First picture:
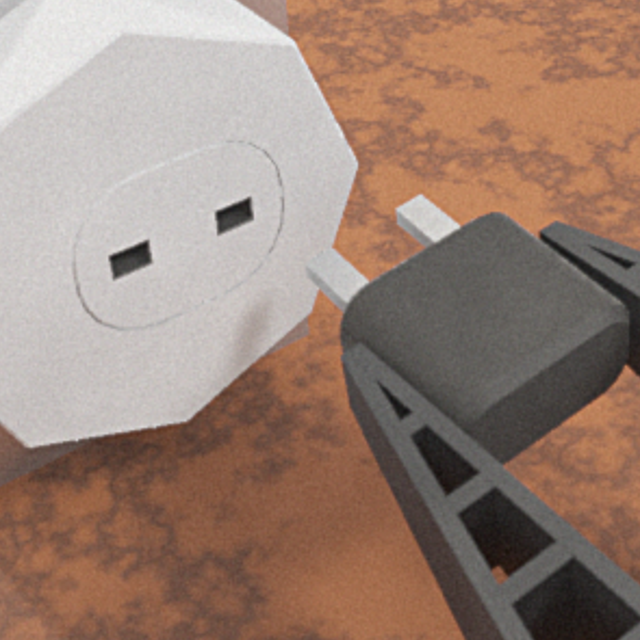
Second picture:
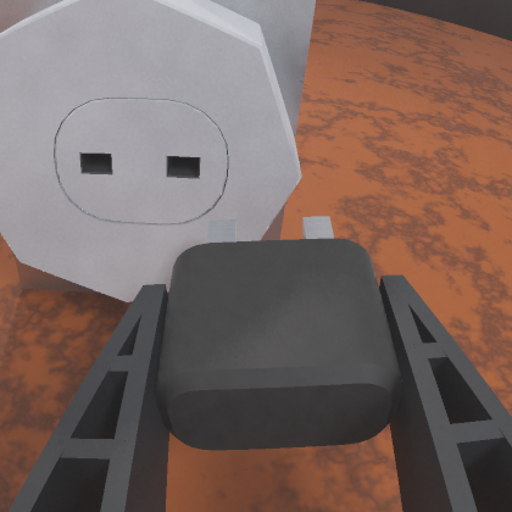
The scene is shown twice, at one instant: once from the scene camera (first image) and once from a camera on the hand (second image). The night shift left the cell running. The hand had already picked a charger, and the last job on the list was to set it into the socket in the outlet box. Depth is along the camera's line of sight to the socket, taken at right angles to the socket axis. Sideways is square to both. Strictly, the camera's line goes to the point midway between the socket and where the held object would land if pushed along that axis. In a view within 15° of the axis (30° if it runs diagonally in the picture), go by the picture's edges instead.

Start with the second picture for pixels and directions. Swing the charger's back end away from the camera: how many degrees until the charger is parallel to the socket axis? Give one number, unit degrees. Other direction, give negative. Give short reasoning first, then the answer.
If it were straight, the charger would be seen about 34° from end-on
It's seen about 36° from end-on
Its back end leans 36 - 34 = 2° away from the camera, so its tip points towards the camera
Final answer: -2
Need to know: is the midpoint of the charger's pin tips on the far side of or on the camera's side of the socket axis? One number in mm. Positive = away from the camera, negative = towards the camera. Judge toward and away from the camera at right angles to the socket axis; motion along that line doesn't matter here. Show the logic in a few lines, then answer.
The second picture: tip at x=269, y=223, socket at x=139, y=165
The first picture: tip at x=363, y=233, socket at x=183, y=237
Let g be the gap along the axis, d the offset away from the second picture's camera, and s the offset to the right in the second picture
s ≈ 33.1 mm
In the second picture it looks 2.4 mm out along the axis: 0.49 g + 0.85 d - 0.22 s = 2.4
In the first picture it looks 24.1 mm out along the axis: 0.69 g + 0.61 d + 0.4 s = 24.1
Solving: g = 11.6 mm, d = 4.7 mm
Final answer: 4.7
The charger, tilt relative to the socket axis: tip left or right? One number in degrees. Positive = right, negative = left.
0
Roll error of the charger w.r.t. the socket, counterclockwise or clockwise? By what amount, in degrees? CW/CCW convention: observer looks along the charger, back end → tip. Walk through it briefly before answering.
Across its tip, its midline runs from x=209, y=226 to x=328, y=221
Matched to the socket, that would run from x=209, y=219 to x=328, y=228
So it's rolled about 8° counterclockwise
Final answer: 8° counterclockwise
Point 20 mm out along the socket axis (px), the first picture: x=239, y=292
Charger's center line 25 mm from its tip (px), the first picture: x=443, y=304
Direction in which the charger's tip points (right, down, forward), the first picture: [-0.59, -0.53, 0.60]
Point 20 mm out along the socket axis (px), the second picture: x=123, y=207
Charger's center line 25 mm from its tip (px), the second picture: x=273, y=297
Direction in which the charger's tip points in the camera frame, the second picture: [-0.03, -0.70, 0.72]
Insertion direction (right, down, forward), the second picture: [-0.04, -0.66, 0.75]
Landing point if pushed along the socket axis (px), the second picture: x=267, y=198
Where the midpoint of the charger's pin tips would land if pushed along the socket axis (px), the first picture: x=329, y=206
